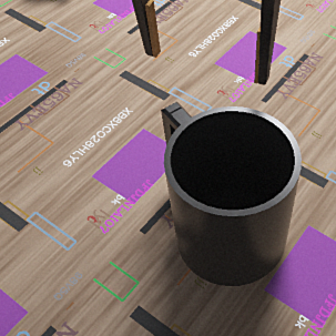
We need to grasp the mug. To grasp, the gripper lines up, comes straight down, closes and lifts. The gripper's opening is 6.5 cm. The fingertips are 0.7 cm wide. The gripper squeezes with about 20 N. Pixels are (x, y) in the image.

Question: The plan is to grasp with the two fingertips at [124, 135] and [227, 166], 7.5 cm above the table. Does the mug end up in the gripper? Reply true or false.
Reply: true
